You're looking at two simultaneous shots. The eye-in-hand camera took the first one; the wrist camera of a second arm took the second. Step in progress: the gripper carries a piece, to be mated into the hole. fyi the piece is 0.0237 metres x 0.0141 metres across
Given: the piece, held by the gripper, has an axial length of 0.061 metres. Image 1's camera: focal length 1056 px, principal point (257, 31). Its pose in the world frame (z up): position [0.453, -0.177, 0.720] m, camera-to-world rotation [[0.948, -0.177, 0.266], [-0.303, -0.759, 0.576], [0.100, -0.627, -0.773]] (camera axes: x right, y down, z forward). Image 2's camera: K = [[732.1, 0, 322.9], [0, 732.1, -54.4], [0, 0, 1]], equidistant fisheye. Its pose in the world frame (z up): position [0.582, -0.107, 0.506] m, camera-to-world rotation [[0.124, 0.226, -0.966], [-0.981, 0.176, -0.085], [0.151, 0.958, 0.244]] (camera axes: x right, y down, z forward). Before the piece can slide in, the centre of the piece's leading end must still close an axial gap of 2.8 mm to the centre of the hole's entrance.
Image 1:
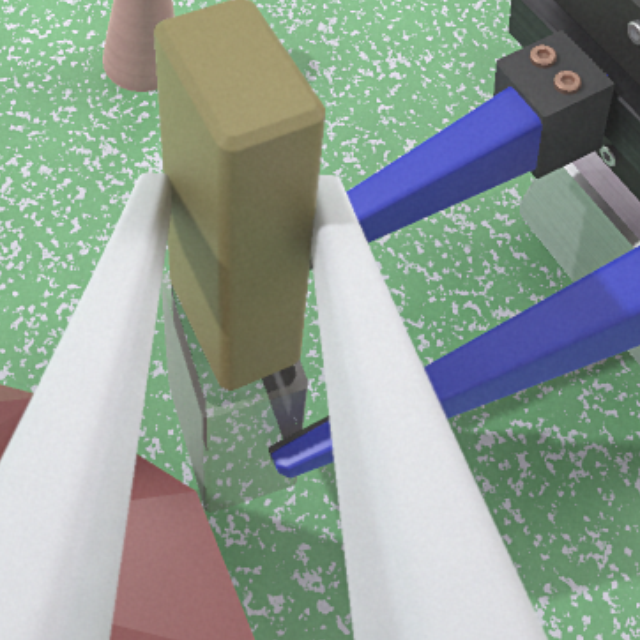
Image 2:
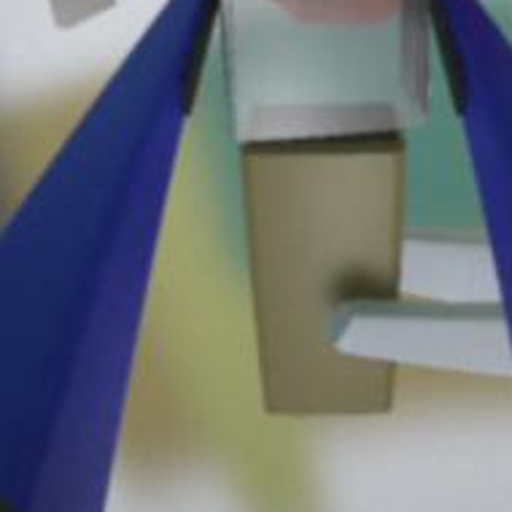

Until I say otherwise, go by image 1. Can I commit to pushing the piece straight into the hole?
Not yet. Roll the piece 7° clockwise, as seen from its rear end. Then slide it straight in.
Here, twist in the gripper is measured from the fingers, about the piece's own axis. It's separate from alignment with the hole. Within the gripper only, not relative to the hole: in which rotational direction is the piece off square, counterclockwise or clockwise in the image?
Counterclockwise
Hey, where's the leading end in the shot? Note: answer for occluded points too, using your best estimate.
(233, 318)
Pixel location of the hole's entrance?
(231, 328)
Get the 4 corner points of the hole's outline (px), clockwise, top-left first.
(167, 278), (252, 255), (300, 382), (208, 410)
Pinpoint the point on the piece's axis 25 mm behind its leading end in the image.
(234, 230)
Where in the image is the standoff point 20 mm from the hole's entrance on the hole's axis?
(232, 261)
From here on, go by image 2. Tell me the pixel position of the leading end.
(322, 122)
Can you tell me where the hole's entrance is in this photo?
(322, 104)
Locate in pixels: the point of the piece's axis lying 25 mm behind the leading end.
(325, 254)
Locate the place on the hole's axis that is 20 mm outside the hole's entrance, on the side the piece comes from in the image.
(324, 215)
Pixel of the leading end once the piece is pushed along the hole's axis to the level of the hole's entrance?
(322, 105)
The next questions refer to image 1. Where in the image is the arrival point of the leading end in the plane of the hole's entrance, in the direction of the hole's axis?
(233, 327)
